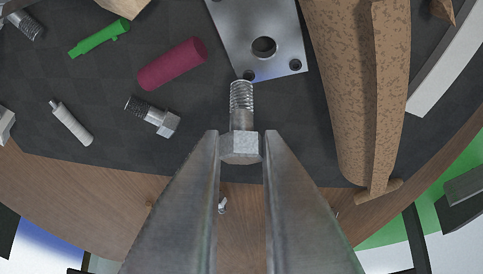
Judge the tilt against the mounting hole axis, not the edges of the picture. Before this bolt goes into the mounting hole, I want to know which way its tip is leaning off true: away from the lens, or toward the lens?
Toward the lens
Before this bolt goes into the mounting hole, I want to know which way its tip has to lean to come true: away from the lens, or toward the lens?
Away from the lens
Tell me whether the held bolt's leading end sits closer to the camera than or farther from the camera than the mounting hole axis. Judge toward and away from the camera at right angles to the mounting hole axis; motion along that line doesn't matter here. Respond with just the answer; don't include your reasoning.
Farther
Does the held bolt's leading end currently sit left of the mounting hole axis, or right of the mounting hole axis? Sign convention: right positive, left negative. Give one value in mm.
-10
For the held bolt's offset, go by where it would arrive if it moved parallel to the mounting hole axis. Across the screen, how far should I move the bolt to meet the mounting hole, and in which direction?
10 mm to the right
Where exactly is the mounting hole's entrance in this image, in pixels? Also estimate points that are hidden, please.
(264, 48)
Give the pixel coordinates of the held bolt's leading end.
(241, 84)
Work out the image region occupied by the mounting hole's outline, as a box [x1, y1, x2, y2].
[251, 37, 276, 58]
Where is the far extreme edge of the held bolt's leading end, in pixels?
(242, 90)
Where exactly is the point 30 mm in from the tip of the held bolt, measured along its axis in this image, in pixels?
(241, 152)
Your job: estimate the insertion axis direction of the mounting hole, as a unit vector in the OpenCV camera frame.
[0.01, -0.77, 0.64]
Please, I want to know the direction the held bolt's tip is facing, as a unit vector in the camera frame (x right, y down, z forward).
[0.00, -0.95, 0.32]
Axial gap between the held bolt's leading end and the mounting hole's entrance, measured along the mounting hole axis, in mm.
5 mm
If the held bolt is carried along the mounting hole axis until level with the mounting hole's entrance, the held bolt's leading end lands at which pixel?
(241, 78)
